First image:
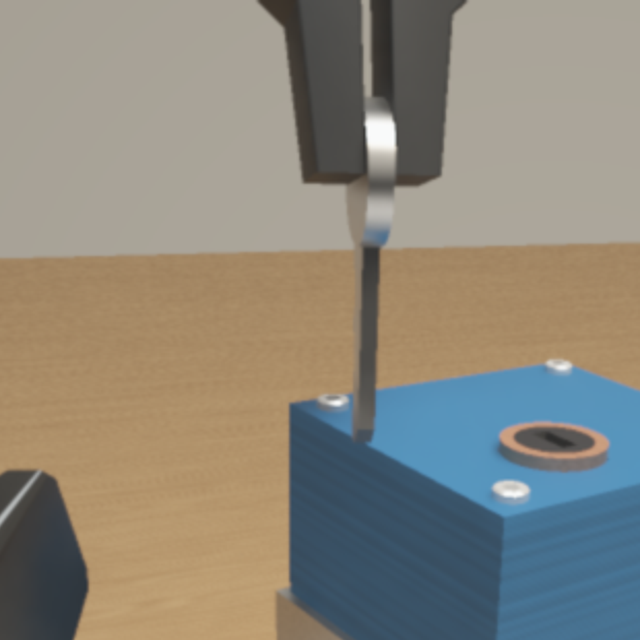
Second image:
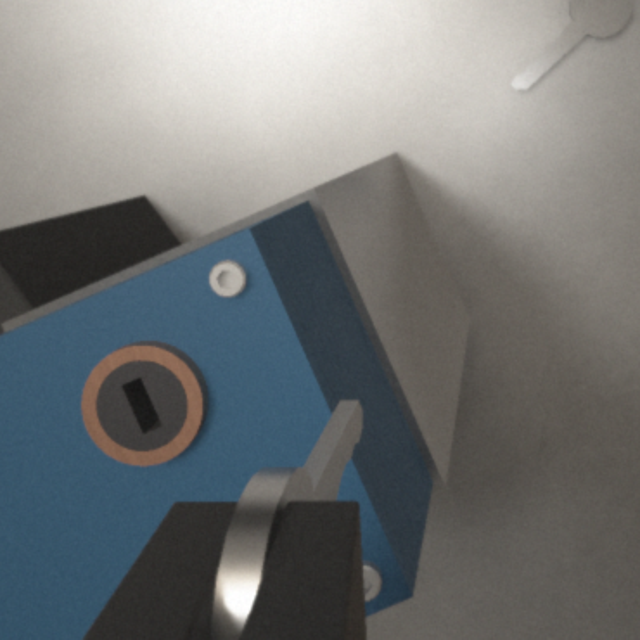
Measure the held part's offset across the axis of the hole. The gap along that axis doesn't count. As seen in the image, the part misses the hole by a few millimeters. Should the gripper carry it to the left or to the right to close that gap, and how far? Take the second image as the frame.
To the left, 30.9 mm
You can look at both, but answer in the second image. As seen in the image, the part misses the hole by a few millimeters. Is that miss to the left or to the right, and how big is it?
To the right, 30.9 mm
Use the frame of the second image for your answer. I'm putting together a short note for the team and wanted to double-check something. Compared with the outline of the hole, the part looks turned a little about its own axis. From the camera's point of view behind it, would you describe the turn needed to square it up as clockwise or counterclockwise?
Counterclockwise
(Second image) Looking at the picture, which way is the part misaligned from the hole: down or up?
Down
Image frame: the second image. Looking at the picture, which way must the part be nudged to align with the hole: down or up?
Up
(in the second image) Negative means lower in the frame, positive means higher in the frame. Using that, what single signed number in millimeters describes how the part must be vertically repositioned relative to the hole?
+1.7 mm
